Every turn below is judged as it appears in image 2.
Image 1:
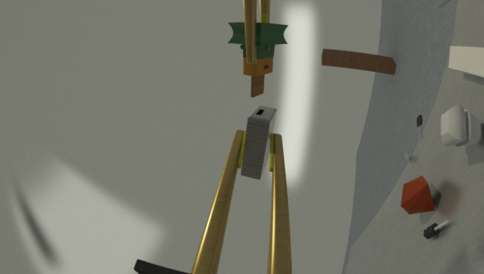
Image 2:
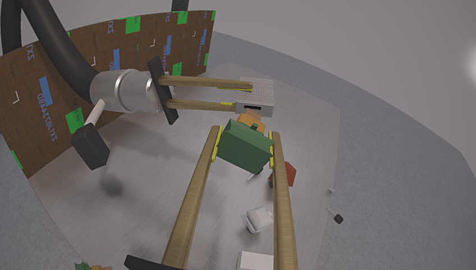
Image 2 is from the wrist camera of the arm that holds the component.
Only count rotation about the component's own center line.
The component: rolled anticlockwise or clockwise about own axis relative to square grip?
clockwise
